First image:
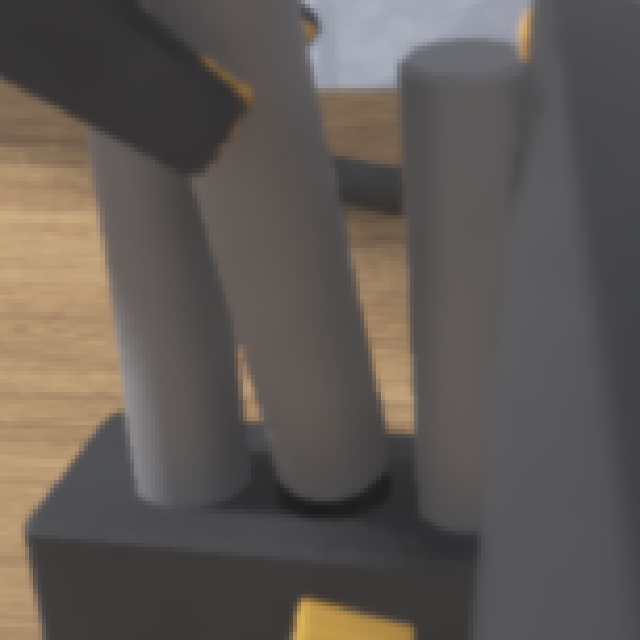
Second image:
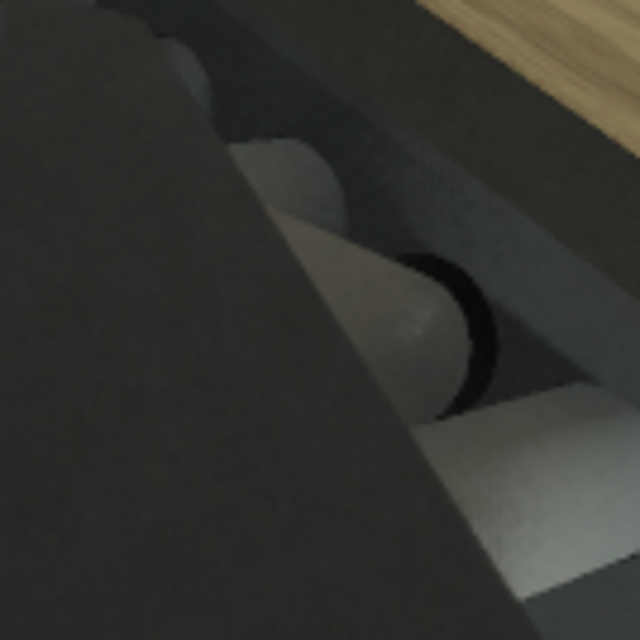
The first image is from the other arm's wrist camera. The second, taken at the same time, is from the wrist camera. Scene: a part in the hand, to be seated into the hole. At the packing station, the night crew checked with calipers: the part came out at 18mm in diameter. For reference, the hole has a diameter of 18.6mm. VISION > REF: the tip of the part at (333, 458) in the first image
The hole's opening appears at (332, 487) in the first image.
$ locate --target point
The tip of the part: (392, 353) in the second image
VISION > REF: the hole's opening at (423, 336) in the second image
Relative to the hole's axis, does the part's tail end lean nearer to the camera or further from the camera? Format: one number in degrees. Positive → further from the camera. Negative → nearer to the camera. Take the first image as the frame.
-20
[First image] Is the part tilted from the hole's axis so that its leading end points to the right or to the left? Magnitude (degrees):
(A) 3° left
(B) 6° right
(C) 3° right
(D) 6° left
B
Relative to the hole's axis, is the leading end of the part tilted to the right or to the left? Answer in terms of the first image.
right
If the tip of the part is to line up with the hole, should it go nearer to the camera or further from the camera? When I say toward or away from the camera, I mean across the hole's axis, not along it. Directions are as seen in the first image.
nearer
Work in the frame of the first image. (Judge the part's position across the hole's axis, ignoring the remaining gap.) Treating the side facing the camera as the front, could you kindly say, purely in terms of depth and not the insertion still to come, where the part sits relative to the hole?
Behind it
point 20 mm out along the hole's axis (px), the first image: (324, 372)
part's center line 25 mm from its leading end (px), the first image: (306, 348)
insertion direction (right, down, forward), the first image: [0.05, 0.88, 0.48]
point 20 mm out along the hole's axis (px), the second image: (305, 364)
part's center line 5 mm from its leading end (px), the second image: (372, 346)
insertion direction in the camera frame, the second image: [0.77, -0.10, 0.63]
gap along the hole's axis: 4.4 mm
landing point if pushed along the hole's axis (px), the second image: (417, 347)
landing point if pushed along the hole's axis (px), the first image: (335, 483)
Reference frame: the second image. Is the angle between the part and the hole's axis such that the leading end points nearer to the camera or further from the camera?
further
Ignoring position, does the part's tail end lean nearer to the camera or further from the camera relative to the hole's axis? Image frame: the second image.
nearer
